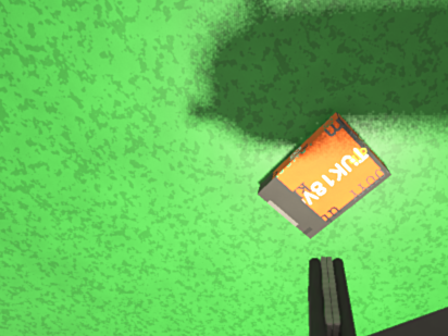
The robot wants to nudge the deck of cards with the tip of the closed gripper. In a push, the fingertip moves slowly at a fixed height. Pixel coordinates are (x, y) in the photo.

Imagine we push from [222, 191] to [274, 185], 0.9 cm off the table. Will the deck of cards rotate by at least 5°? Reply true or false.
false
